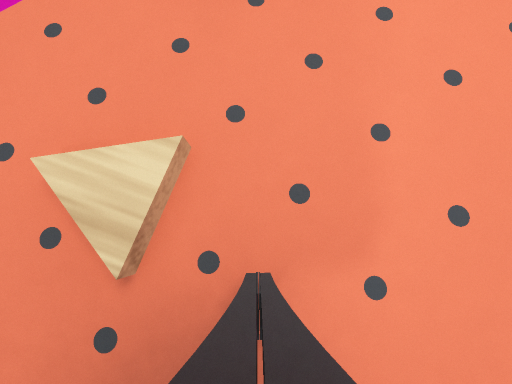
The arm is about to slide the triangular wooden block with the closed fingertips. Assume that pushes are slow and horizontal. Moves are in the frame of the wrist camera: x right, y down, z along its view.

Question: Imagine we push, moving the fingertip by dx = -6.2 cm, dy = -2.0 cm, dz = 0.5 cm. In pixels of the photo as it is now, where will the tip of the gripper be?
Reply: (111, 238)

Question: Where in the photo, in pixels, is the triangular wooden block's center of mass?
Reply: (119, 190)

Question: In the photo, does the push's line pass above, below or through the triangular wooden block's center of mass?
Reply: Below it

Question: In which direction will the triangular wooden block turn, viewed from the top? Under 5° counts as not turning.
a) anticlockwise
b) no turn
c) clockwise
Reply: c

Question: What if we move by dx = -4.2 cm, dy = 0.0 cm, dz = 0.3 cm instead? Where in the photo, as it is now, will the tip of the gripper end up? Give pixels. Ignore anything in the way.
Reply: (156, 288)

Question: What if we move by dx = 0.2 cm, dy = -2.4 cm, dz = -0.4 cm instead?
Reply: (263, 233)
